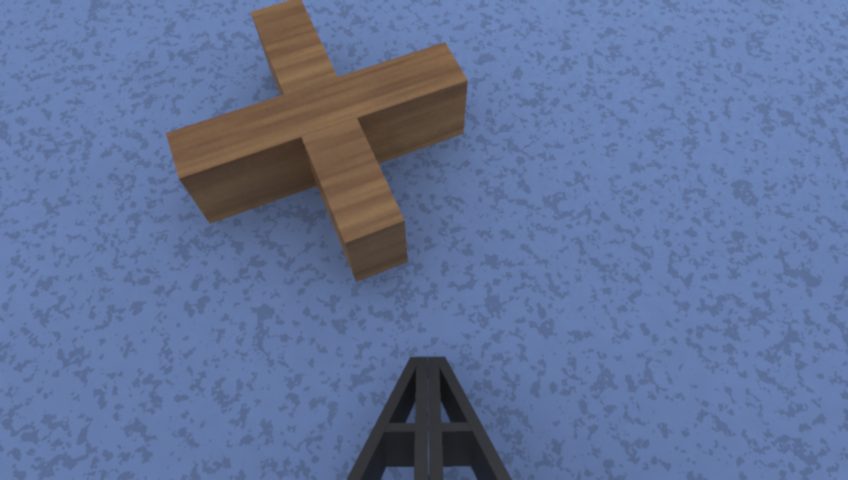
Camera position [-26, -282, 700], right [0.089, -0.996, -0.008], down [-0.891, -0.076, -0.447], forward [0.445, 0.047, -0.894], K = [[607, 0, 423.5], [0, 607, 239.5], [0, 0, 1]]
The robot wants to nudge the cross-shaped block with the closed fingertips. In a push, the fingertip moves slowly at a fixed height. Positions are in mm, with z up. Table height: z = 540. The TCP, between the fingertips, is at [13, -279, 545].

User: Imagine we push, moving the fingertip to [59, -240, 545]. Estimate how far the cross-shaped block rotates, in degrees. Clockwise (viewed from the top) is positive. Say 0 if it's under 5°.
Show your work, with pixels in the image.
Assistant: The push goes from [427, 372] to [309, 206].
In the image, it goes mostly up.
The center of mass is at [326, 133]. Projected to the push's height, it's at [330, 148].
The push's line passes left of the center of mass.
Pushing up, left of the center of mass, turns it clockwise.
Answer: 17

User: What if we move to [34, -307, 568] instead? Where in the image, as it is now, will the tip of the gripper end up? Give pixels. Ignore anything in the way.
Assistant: [553, 269]

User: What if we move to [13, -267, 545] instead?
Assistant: [381, 368]

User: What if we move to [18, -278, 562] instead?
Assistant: [427, 333]

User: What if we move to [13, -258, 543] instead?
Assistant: [350, 367]
